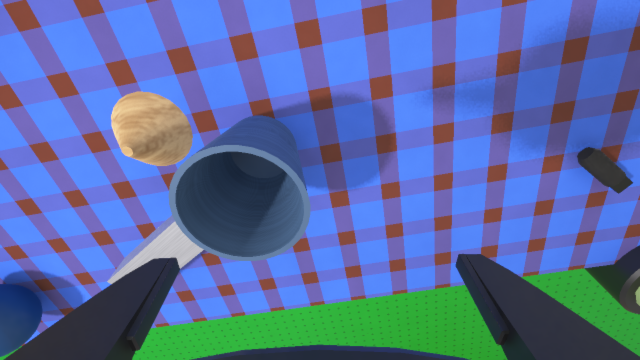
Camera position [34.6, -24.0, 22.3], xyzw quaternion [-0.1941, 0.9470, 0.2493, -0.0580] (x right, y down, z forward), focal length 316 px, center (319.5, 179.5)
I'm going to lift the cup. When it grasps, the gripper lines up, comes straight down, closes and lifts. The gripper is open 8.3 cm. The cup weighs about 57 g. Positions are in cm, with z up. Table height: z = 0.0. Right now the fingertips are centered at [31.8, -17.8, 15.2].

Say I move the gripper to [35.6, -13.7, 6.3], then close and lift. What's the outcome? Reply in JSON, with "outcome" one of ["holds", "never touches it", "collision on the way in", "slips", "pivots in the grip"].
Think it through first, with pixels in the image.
Open fingertips: [158, 180] and [301, 179]
Their height above the table: 6.3 cm
Way in: a finger hits the cup at [303, 198].
Answer: {"outcome": "collision on the way in"}

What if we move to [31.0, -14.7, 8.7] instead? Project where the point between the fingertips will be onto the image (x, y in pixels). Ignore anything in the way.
[307, 217]

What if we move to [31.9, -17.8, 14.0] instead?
[317, 235]

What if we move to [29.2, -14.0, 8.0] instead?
[333, 228]

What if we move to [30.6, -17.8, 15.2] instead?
[355, 272]
